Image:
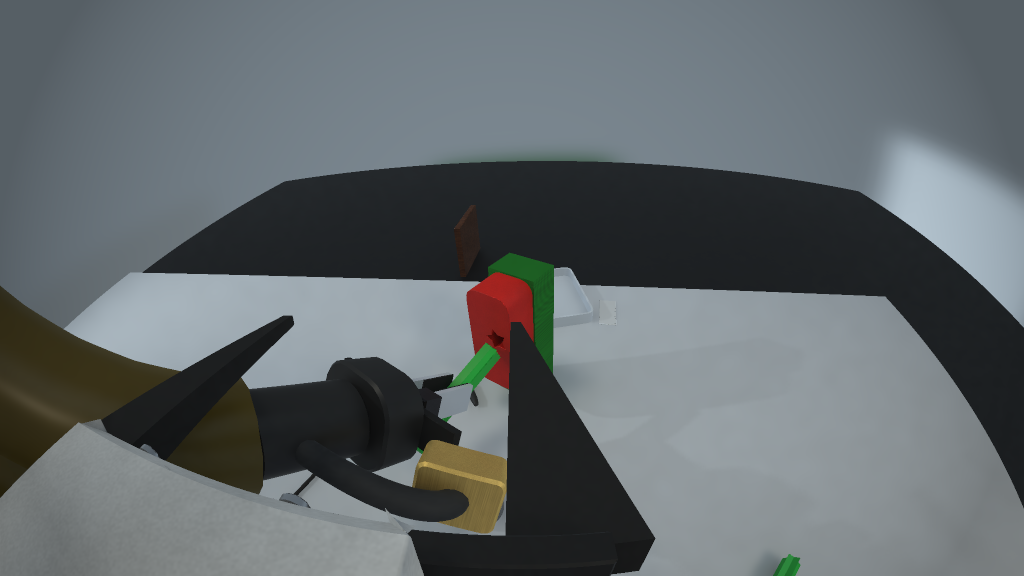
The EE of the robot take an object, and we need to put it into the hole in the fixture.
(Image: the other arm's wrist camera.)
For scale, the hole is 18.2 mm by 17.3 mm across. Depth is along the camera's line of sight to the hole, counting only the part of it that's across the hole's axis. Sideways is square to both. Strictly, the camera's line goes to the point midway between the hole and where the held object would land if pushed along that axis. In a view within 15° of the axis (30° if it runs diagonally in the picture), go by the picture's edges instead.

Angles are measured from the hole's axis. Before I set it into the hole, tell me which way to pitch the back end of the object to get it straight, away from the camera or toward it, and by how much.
Toward the camera by 17°
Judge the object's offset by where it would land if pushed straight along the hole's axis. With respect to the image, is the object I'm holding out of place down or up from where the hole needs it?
down
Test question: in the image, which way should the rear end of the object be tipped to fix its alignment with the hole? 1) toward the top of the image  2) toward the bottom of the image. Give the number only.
1
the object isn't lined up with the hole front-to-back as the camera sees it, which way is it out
back, away from the camera
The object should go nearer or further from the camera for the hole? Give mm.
Nearer, 3.9 mm.
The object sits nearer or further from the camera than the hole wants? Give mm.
Further, 3.9 mm.
